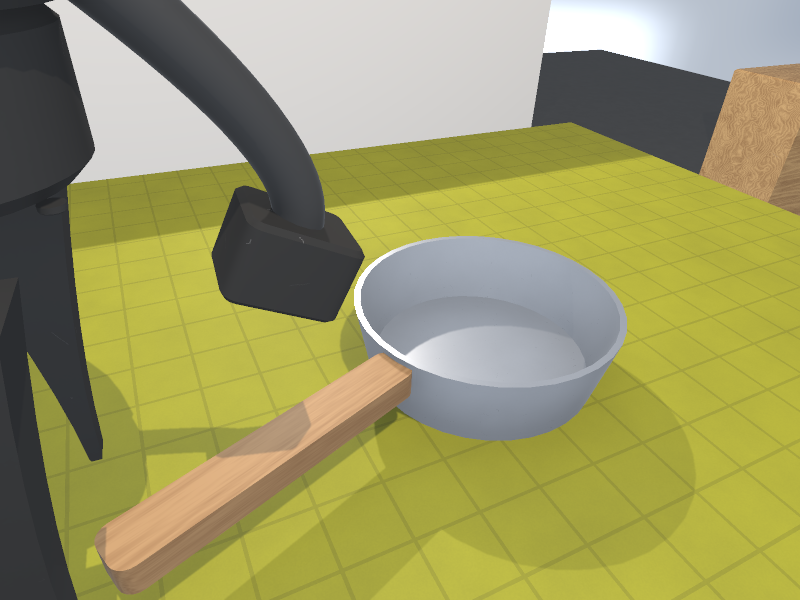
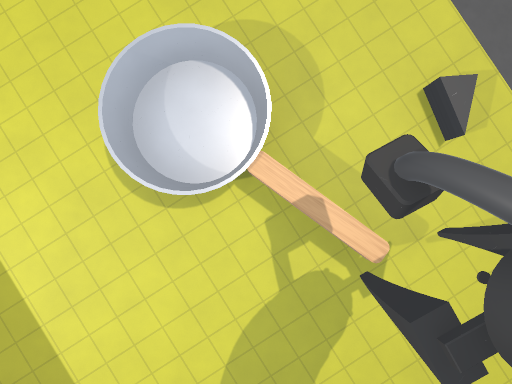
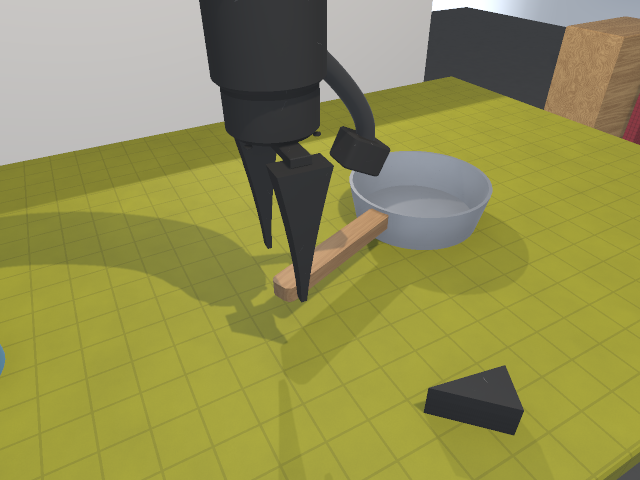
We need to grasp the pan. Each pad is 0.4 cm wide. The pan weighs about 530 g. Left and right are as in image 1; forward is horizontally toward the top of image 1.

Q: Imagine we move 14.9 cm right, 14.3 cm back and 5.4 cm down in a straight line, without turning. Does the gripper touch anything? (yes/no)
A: yes
